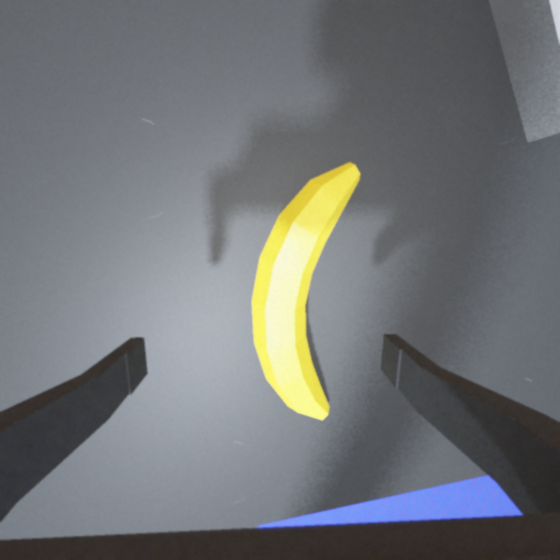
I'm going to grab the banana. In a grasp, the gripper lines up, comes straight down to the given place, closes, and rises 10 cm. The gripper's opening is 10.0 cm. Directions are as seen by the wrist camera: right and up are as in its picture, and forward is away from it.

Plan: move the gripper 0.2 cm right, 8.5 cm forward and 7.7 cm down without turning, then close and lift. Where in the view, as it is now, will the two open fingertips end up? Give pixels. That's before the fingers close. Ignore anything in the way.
(206, 429) and (342, 424)

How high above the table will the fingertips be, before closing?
0.9 cm

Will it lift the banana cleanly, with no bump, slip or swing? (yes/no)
no
